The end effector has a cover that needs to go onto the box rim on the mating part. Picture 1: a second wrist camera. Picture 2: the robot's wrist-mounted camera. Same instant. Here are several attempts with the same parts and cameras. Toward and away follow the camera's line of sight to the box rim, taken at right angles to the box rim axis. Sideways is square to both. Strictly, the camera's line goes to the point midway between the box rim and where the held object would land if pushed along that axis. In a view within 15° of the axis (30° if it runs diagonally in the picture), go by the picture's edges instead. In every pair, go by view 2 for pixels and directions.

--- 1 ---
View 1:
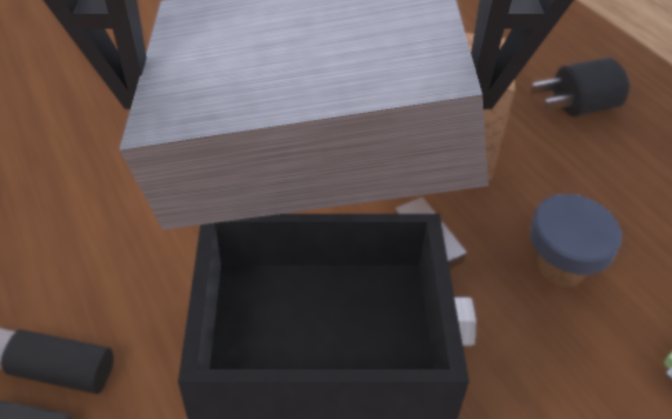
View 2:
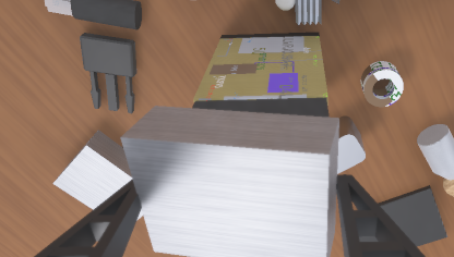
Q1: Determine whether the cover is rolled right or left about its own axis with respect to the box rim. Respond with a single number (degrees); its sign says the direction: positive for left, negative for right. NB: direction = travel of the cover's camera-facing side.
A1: 0

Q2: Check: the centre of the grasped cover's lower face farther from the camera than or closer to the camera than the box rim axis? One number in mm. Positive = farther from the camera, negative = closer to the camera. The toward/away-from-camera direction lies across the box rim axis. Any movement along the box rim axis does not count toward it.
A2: -17.1

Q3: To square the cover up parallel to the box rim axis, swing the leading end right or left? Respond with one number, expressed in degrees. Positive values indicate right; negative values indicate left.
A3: -12

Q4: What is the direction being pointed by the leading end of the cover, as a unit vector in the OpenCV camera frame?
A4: [0.22, -0.58, 0.78]

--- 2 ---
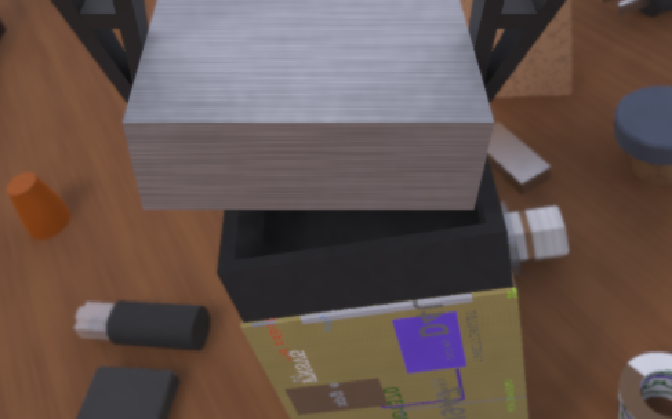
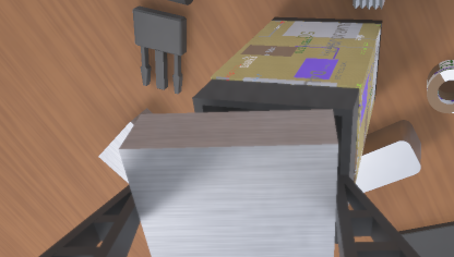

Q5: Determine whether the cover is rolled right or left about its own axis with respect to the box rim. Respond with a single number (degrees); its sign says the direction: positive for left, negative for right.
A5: 0

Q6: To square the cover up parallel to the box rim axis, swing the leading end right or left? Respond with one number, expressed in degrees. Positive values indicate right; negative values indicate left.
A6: 12

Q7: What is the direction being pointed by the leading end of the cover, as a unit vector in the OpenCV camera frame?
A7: [0.01, -0.60, 0.80]

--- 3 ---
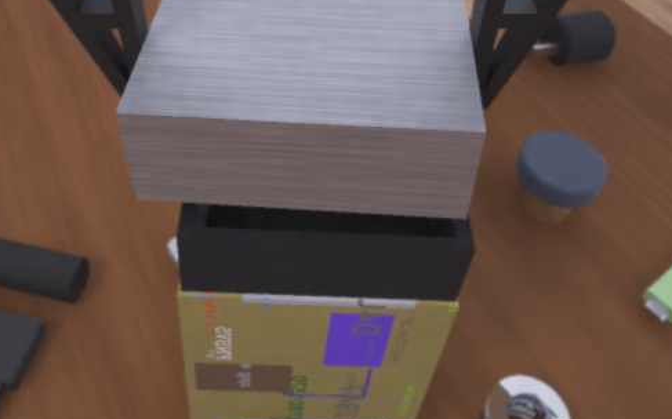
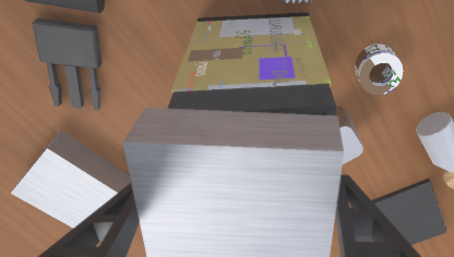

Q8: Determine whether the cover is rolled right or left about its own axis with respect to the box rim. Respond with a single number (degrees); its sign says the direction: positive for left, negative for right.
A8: -4

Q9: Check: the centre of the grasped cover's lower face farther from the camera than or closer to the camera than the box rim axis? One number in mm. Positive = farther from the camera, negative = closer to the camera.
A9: -1.8

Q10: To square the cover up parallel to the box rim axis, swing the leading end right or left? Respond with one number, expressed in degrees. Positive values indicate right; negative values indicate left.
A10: -4

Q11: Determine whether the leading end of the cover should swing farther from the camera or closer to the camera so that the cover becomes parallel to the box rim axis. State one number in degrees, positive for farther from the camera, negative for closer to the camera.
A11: 0

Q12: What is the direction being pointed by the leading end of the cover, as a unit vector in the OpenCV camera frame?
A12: [0.01, -0.60, 0.80]

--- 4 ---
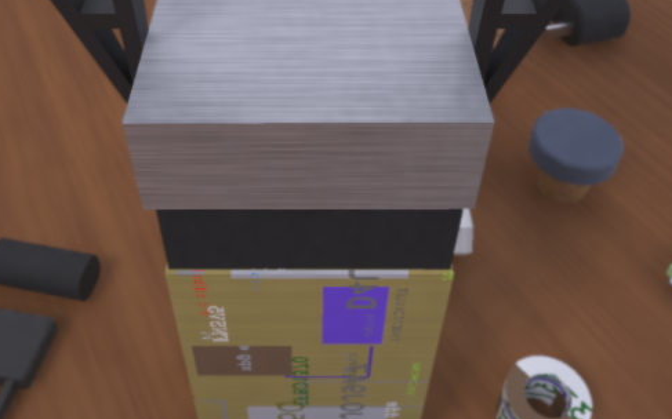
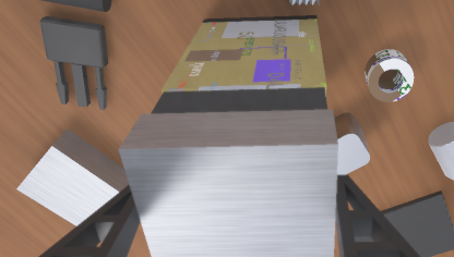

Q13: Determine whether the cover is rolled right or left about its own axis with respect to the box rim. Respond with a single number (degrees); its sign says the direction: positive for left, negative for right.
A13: 0

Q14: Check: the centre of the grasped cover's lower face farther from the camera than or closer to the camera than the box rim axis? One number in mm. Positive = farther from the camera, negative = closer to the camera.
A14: 0.1

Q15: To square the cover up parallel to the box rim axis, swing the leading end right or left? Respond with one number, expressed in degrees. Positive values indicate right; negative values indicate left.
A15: 0

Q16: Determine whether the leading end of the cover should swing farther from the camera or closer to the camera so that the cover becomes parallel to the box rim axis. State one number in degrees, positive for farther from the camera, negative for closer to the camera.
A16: 0

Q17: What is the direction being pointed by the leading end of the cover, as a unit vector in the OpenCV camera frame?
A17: [0.01, -0.60, 0.80]

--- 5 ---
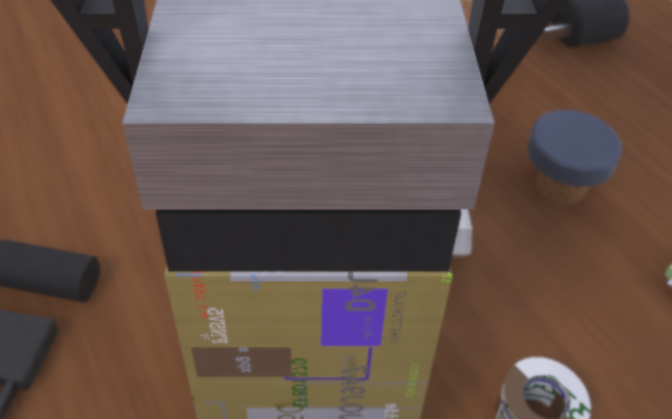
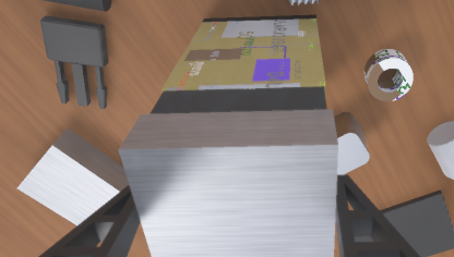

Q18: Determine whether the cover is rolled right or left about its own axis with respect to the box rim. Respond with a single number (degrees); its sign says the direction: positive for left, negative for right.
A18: 0

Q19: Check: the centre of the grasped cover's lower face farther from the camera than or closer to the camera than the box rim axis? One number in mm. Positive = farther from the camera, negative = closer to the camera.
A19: 0.0

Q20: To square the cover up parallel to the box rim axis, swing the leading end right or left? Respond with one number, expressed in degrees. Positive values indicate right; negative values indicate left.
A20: 0

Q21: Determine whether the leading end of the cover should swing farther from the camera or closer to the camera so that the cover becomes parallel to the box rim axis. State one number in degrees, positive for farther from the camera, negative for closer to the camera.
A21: 0

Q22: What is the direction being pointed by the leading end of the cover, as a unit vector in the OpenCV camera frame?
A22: [0.01, -0.60, 0.80]
